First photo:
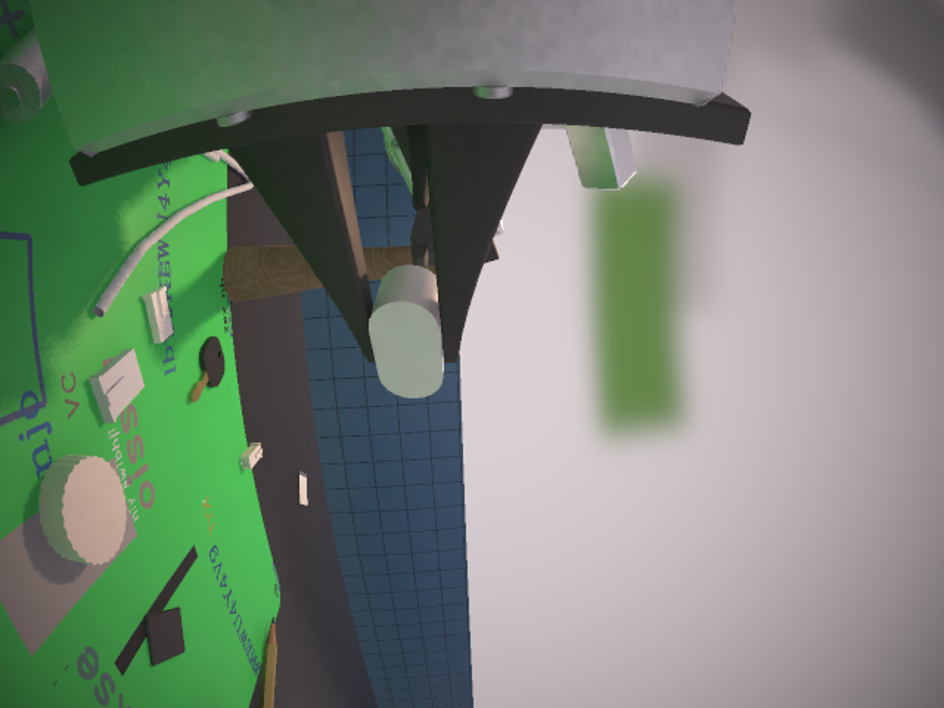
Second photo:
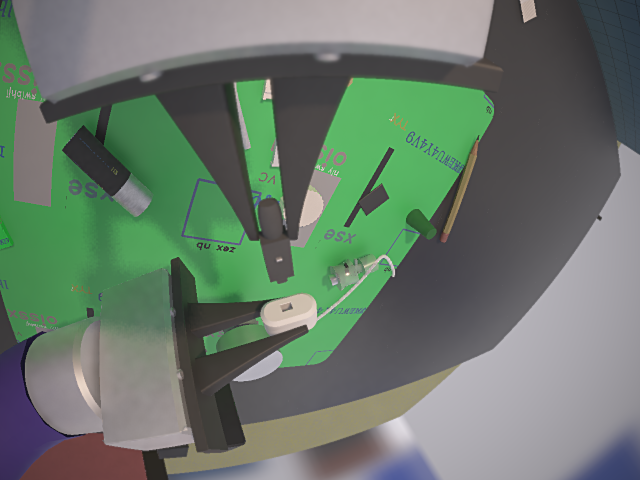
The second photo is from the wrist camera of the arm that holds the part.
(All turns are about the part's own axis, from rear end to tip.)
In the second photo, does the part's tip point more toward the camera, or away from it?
Away
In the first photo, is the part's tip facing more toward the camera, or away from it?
Toward
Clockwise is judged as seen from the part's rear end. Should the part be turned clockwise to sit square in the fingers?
Yes
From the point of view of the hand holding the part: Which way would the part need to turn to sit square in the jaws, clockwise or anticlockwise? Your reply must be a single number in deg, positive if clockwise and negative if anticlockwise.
18
